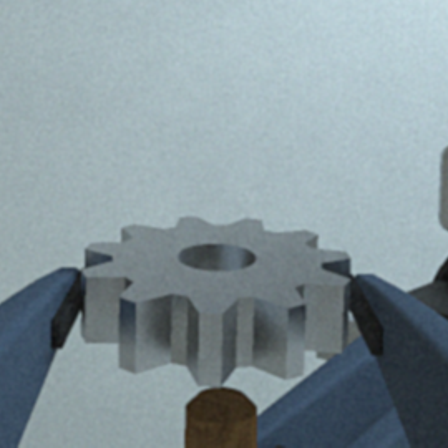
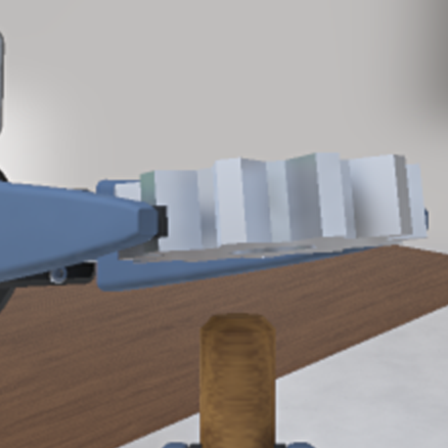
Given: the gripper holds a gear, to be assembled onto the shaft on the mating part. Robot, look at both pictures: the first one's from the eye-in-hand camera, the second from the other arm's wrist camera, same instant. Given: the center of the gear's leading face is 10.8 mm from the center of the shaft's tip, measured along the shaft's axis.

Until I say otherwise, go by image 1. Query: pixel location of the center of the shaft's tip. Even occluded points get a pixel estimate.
(221, 396)
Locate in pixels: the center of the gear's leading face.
(215, 318)
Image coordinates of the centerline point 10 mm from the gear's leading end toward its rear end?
(216, 264)
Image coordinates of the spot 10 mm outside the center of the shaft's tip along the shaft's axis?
(222, 337)
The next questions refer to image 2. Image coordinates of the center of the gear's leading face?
(272, 249)
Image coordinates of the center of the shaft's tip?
(237, 315)
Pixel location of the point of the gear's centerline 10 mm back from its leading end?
(267, 187)
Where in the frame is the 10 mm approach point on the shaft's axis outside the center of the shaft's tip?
(237, 254)
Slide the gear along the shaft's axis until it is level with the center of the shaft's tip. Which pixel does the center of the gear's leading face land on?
(272, 319)
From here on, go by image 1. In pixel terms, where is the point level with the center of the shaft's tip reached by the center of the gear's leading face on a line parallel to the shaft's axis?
(214, 379)
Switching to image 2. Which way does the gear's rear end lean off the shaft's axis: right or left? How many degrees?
4° left
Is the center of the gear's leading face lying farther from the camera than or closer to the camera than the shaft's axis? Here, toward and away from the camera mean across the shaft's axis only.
Closer
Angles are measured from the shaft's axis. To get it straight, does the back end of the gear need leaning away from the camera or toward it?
Toward the camera
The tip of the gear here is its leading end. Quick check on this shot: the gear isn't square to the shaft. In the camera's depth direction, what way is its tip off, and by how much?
Toward the camera, 5°
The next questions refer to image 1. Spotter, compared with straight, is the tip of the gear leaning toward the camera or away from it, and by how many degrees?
Away from the camera, 7°
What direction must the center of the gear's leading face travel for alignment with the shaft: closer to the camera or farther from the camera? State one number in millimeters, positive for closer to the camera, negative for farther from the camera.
7.3
